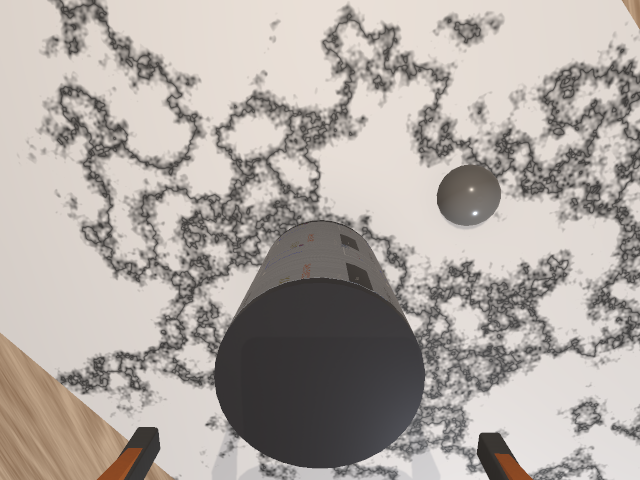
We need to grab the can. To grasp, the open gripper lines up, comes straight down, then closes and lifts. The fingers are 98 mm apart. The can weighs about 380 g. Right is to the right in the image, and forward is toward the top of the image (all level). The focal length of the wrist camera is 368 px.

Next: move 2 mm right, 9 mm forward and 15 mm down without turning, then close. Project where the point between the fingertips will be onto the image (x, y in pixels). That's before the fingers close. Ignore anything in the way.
[324, 384]

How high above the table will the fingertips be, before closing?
113 mm

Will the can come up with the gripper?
No
